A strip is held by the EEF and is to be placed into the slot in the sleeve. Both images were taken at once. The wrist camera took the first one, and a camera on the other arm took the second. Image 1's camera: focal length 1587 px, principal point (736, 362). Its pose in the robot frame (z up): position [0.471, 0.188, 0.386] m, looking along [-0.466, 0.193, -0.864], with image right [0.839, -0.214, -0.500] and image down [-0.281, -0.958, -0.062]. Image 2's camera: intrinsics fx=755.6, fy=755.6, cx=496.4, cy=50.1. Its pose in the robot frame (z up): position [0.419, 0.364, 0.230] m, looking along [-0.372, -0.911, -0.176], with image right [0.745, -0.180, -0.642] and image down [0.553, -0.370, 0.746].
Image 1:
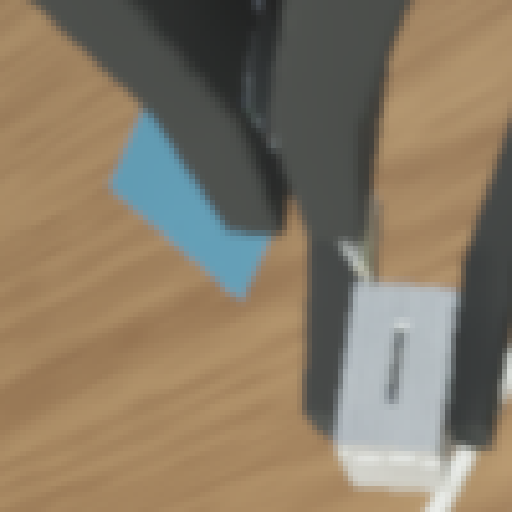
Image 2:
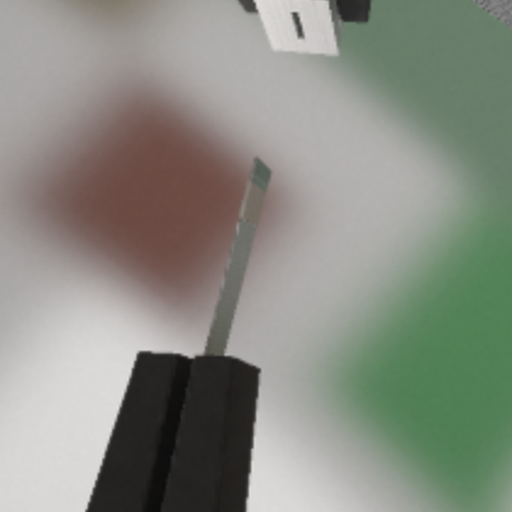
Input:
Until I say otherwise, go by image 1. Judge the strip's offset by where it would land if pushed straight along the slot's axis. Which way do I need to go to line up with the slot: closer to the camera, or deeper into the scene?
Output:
Closer to the camera.

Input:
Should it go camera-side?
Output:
Yes.

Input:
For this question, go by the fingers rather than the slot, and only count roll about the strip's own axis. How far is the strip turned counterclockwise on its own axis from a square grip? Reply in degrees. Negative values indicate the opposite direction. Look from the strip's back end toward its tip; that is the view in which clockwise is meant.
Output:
2

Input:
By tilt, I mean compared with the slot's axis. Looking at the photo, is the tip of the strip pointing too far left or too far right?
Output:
It's pointing too far right.

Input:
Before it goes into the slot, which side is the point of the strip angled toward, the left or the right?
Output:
It's angled toward the right.

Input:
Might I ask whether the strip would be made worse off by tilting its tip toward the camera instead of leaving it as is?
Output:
No

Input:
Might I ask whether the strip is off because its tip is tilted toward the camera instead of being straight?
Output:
No
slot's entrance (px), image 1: (396, 365)
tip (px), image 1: (377, 247)
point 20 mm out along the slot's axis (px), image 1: (382, 315)
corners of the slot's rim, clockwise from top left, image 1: (397, 327), (405, 328), (396, 403), (387, 402)
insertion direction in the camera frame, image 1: [-0.12, 0.31, 0.94]
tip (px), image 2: (263, 164)
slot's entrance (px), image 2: (298, 26)
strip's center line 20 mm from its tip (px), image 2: (232, 285)
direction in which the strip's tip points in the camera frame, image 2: [0.14, -0.92, 0.37]
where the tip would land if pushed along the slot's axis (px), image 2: (292, 13)
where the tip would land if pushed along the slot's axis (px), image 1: (398, 329)

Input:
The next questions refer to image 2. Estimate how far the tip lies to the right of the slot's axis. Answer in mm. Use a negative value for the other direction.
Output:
-1.5

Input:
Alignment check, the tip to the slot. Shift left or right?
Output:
right

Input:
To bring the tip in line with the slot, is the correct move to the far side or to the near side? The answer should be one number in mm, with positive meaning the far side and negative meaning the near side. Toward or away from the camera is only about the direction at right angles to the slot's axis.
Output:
4.9

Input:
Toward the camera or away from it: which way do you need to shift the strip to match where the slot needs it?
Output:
Away
